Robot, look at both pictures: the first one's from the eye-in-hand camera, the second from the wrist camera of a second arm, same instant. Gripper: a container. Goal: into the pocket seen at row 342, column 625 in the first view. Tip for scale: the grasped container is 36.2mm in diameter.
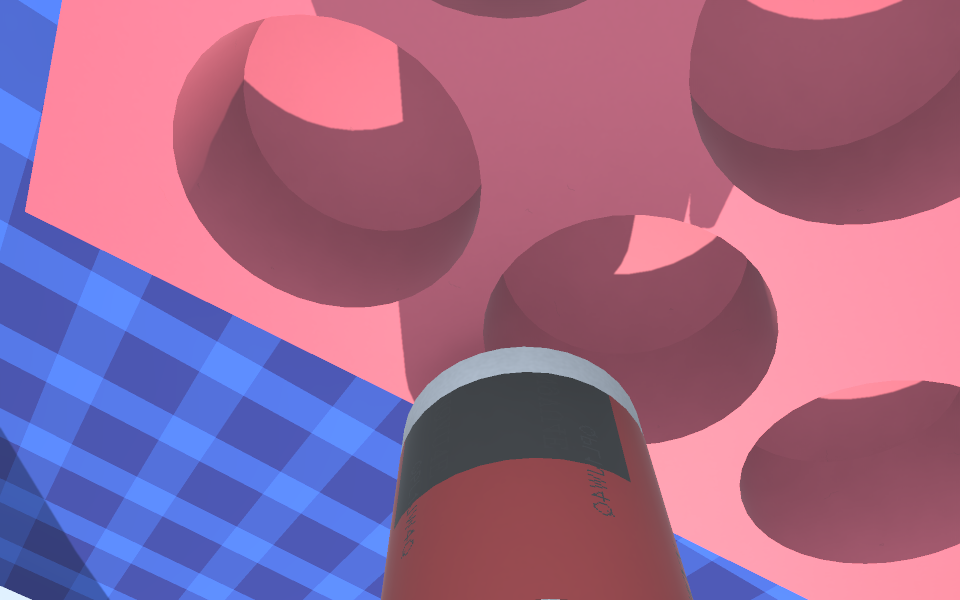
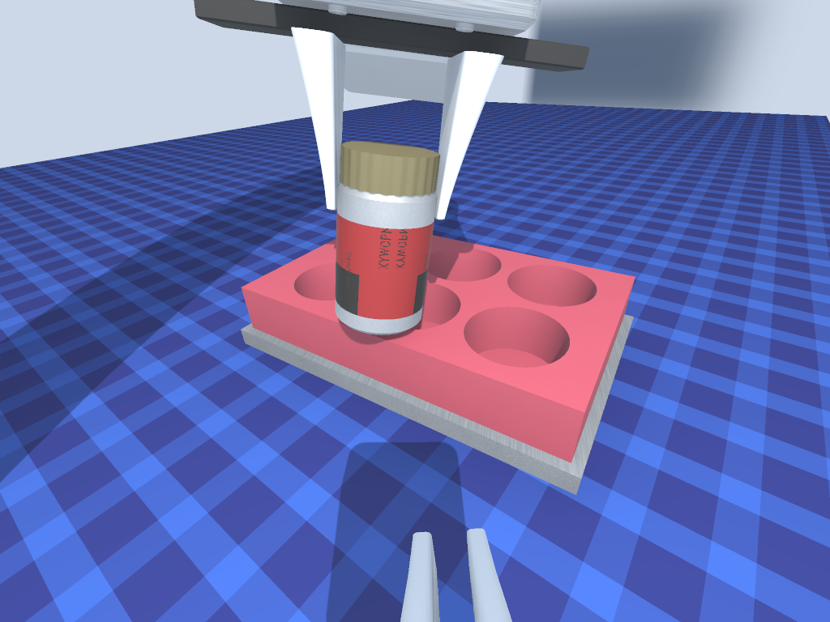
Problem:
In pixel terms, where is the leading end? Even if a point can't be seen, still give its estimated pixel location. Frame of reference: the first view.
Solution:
(520, 436)
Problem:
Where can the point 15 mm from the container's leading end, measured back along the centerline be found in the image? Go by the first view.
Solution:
(526, 508)
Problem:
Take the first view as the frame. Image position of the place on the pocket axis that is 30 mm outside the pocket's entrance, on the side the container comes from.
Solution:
(634, 507)
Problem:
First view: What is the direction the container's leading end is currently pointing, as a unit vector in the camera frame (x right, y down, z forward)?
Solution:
[0.00, -0.50, 0.87]
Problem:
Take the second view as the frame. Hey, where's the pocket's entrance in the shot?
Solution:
(415, 303)
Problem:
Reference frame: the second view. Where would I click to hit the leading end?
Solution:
(378, 314)
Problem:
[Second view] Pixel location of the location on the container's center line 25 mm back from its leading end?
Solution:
(382, 259)
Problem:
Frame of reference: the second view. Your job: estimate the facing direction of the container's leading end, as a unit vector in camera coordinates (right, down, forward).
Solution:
[-0.11, 0.88, 0.47]
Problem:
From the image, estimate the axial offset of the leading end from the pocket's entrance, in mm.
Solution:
4.4
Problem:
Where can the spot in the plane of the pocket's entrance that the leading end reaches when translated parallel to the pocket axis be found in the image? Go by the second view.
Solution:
(379, 323)
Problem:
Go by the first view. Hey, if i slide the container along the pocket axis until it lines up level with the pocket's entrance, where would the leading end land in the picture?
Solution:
(523, 416)
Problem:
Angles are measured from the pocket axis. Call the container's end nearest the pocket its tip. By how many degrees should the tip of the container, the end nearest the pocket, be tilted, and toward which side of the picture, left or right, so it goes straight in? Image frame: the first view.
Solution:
8° to the right
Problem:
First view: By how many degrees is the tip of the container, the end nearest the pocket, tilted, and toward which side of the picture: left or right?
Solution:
8° to the left
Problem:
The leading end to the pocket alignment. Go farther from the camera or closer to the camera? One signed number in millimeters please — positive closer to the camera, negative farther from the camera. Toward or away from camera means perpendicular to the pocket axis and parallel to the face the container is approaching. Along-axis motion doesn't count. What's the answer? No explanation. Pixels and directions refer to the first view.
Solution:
15.9
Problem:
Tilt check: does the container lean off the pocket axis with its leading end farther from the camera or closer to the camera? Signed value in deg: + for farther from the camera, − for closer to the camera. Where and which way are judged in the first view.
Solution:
4
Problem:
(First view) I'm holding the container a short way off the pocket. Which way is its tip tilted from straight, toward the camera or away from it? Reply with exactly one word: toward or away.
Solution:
away
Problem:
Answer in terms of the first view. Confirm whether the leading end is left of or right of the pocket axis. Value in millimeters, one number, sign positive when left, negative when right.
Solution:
15.1
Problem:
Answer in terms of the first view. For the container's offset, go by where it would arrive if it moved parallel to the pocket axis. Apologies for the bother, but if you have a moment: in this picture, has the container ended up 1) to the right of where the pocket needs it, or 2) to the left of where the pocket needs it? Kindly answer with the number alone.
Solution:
2
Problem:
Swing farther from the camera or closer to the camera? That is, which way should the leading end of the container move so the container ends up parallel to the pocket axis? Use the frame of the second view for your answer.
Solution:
Farther
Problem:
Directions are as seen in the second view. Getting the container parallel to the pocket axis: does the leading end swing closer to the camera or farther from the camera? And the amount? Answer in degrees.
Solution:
4 degrees farther
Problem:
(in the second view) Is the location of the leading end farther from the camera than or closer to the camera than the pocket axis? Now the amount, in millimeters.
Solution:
14.6 mm closer
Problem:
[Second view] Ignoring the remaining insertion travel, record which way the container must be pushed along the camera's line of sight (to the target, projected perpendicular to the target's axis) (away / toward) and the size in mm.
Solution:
Away, 14.6 mm
